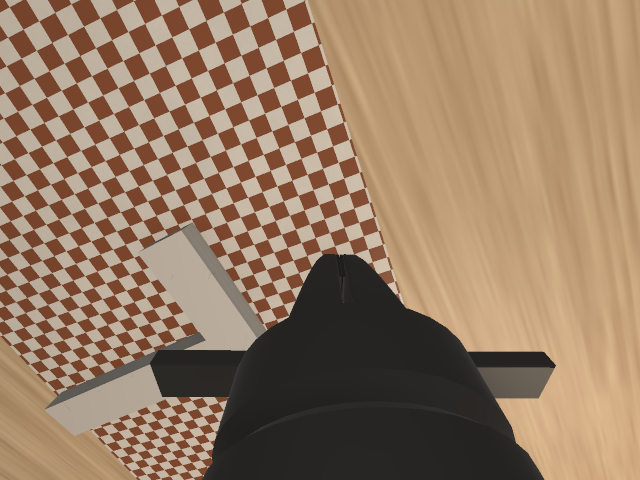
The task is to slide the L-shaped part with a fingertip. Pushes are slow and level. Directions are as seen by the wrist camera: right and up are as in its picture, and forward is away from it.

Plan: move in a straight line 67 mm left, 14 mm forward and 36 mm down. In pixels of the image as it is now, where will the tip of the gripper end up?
[221, 326]

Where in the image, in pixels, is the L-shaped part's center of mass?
[168, 352]

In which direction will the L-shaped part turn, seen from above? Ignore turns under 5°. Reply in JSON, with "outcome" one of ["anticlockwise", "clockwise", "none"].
{"outcome": "none"}
